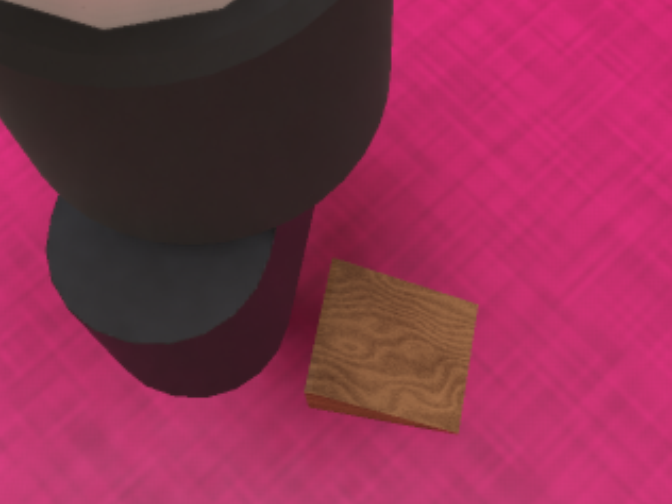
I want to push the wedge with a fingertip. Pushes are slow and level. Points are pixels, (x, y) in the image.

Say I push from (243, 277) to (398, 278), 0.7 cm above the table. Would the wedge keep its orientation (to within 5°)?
No.
